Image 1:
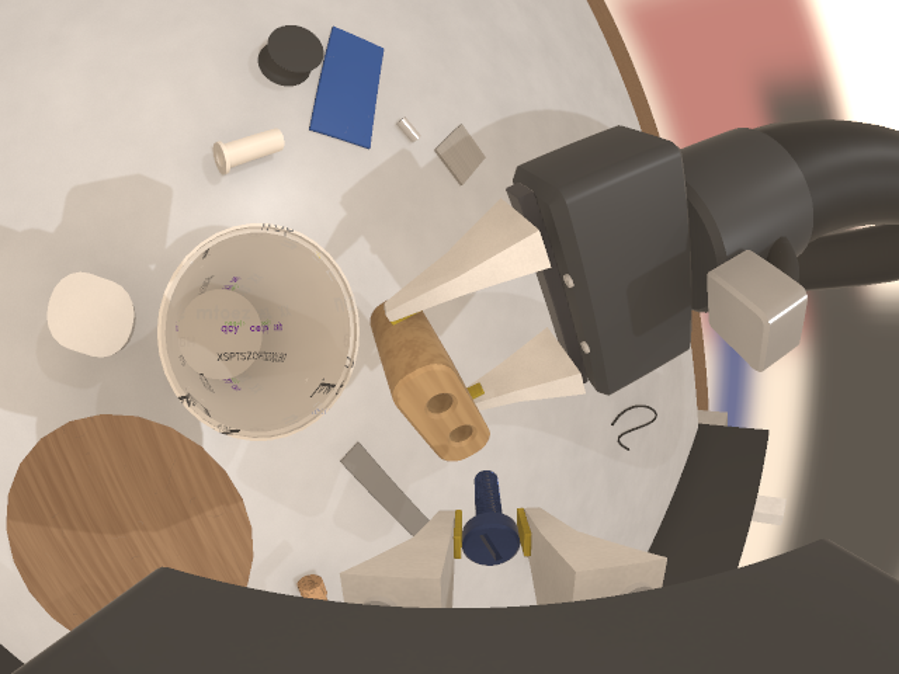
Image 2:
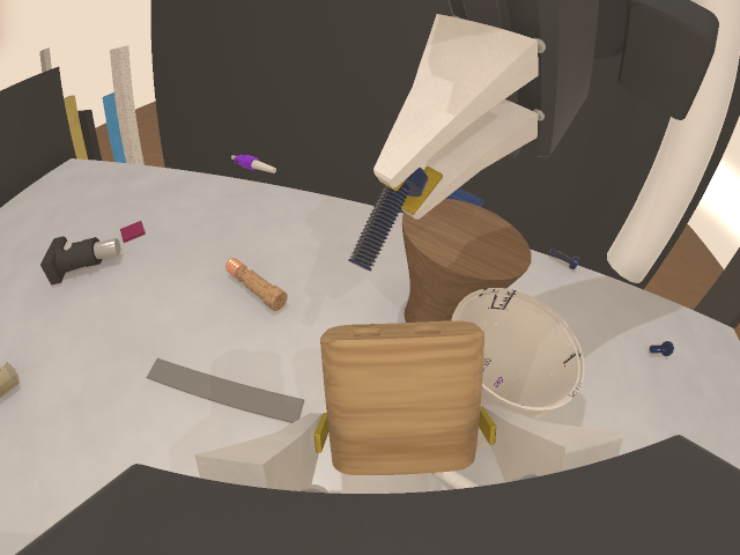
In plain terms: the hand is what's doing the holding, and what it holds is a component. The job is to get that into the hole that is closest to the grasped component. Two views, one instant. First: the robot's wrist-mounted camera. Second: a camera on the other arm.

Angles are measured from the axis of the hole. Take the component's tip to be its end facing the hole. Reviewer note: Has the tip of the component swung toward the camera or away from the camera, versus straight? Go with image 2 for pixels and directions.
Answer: The tip has swung 7° toward the camera.

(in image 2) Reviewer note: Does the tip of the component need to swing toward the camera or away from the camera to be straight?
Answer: The tip needs to swing 7° away from the camera.

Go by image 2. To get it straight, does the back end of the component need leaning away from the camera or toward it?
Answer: Toward the camera

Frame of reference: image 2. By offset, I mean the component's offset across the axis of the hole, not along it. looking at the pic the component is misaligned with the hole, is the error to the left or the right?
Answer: to the left

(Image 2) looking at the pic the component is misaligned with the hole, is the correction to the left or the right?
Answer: to the right

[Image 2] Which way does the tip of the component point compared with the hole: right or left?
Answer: Left

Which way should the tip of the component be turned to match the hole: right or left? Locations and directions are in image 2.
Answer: Right

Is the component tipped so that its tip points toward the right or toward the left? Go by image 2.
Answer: Its tip points toward the left.
